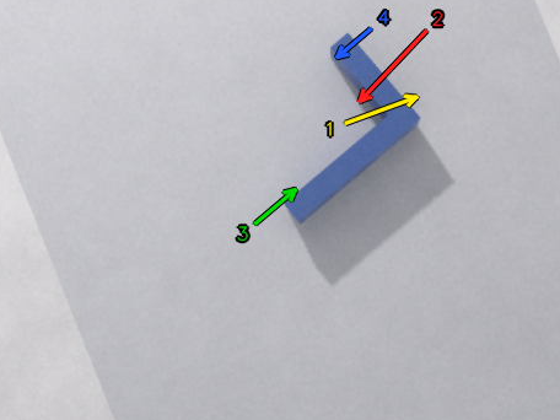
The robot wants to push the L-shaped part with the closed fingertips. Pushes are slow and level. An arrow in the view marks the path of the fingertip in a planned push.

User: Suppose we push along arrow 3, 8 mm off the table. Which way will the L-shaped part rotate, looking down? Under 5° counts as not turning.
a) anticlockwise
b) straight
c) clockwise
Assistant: b
